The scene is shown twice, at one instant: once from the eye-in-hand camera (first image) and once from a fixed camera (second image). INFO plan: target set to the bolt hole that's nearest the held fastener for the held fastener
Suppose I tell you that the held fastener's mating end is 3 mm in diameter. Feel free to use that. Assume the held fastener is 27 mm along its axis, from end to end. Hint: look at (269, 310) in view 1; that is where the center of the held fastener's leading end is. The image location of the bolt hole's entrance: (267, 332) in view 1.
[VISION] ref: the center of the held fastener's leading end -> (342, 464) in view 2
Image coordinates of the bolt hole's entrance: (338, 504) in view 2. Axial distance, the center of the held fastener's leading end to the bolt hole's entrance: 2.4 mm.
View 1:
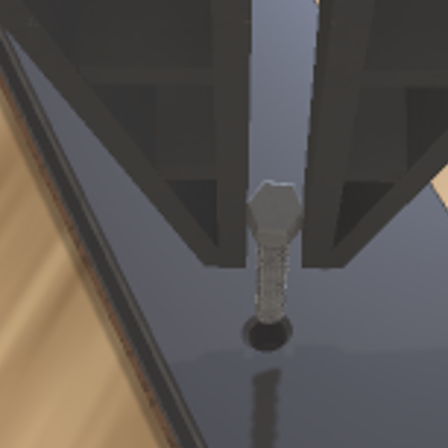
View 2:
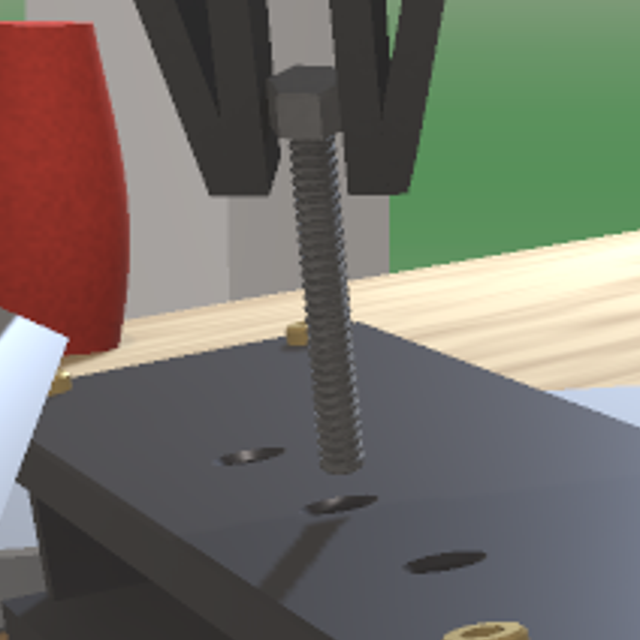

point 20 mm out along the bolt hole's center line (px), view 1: (244, 201)
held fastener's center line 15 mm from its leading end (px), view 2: (322, 259)
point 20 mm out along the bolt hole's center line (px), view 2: (287, 201)
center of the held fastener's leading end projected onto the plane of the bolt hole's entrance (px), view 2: (348, 501)
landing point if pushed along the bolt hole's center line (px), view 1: (272, 325)

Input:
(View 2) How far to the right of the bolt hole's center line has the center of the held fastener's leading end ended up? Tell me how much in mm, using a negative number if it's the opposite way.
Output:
+0.6

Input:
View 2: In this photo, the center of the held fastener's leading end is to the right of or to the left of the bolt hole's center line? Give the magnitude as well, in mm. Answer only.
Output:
0.6 mm right

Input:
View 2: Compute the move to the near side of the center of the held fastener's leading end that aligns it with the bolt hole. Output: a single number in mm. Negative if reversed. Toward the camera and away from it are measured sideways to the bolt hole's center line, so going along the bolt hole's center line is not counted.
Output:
+0.8

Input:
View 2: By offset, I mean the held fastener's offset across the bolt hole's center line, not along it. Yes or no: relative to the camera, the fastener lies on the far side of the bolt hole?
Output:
Yes

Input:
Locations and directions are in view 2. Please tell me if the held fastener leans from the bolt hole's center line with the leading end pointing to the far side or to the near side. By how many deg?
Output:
19° to the far side

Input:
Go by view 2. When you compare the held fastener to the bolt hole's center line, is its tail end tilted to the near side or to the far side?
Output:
near side

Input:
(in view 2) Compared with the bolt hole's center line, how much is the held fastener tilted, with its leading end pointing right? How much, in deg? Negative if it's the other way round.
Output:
-4

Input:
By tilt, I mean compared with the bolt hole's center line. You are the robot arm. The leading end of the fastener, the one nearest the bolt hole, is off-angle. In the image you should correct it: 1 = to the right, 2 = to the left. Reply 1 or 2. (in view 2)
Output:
1

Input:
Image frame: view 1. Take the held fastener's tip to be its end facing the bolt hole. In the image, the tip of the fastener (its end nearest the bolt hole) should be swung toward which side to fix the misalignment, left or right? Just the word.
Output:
right

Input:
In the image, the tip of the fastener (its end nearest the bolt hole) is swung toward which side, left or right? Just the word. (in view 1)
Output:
left
